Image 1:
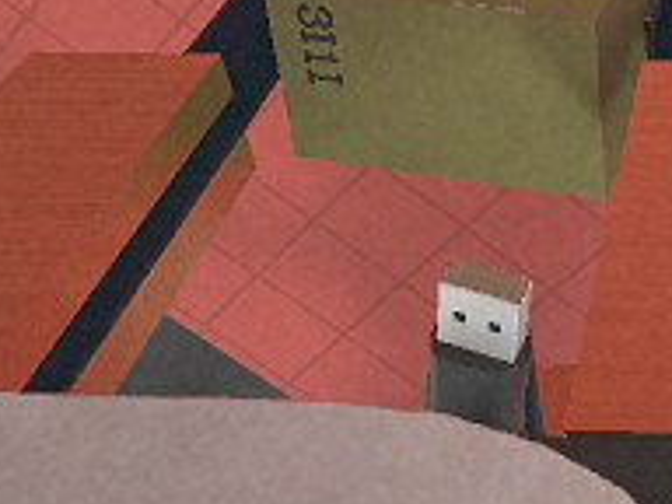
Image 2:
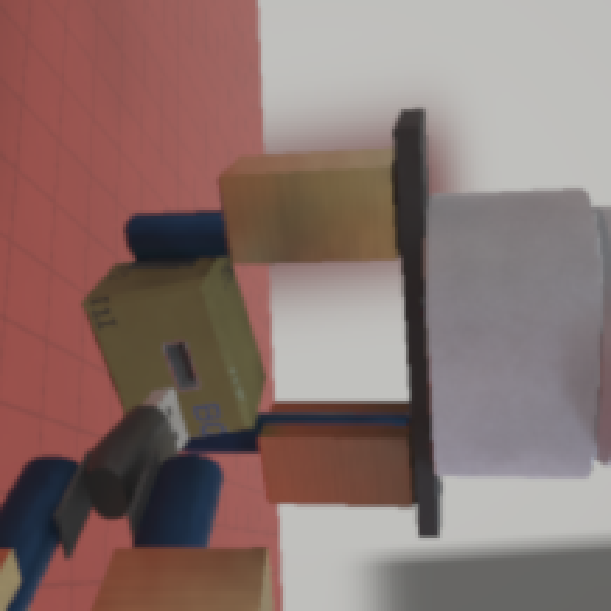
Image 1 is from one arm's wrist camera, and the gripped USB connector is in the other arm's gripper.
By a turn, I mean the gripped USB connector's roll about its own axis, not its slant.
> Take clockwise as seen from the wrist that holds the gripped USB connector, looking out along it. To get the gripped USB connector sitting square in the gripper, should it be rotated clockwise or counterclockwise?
Clockwise
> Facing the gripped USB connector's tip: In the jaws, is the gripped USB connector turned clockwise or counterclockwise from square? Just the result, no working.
Clockwise
